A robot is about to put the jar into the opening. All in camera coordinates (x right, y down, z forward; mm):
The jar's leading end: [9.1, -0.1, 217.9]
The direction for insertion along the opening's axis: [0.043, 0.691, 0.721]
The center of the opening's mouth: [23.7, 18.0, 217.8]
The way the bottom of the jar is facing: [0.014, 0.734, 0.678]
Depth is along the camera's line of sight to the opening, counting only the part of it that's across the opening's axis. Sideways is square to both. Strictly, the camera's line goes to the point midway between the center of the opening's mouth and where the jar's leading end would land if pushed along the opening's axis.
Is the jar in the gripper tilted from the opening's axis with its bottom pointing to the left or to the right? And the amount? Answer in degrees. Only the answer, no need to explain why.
Left, 1.5 degrees
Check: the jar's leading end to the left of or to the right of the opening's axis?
Left
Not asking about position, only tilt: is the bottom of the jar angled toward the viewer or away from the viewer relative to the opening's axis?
Toward
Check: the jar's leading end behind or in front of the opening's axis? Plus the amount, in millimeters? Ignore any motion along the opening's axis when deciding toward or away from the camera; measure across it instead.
Behind, 12.2 mm
